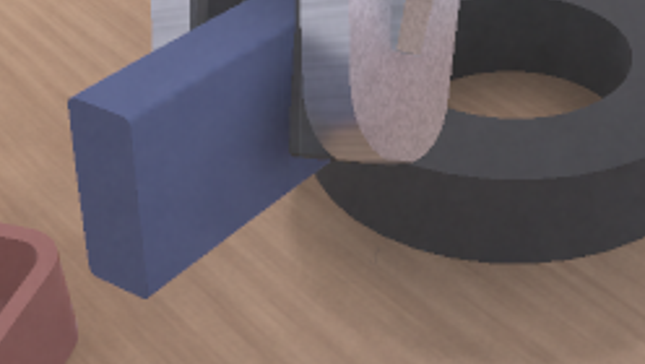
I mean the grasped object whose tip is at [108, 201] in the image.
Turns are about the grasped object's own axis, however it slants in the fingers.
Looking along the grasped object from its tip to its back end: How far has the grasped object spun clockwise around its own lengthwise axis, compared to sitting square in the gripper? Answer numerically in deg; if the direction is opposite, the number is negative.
19
